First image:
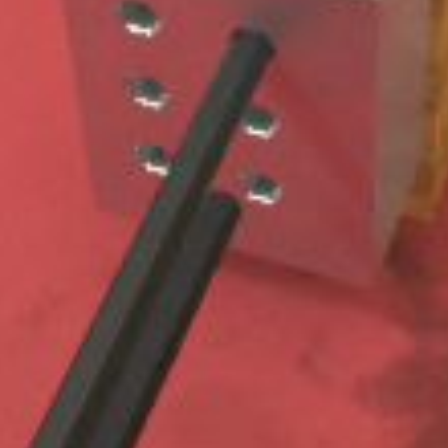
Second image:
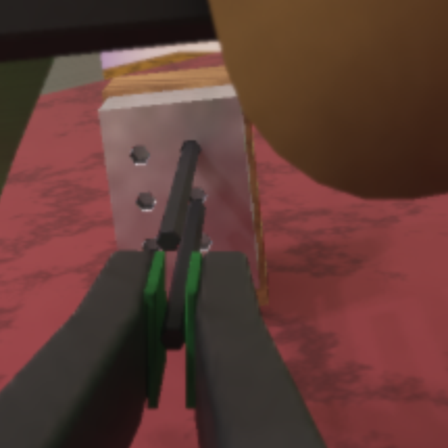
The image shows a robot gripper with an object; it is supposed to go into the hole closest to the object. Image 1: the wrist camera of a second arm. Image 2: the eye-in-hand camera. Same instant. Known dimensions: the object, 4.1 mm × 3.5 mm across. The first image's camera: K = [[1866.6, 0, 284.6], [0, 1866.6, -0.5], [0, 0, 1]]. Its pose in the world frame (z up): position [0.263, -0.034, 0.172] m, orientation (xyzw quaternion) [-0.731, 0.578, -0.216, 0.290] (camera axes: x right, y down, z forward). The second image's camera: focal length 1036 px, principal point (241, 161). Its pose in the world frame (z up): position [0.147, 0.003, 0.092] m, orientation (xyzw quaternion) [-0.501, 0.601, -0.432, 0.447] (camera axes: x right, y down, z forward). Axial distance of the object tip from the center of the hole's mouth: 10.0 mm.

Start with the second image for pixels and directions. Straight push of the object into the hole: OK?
Not yet. Roll the object 6° anticlockwise, as seen from its tail end. Then push it straight in.
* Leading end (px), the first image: (223, 200)
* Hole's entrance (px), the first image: (256, 119)
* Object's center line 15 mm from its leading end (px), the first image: (161, 334)
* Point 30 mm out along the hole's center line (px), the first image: (132, 382)
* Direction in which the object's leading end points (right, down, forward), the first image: [0.34, -0.70, 0.63]
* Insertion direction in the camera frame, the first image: [0.34, -0.70, 0.63]
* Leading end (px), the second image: (196, 207)
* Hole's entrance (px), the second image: (196, 196)
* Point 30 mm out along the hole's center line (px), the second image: (188, 237)
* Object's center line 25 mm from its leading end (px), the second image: (190, 243)
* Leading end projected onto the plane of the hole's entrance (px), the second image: (198, 195)
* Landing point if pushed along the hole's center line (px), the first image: (261, 119)
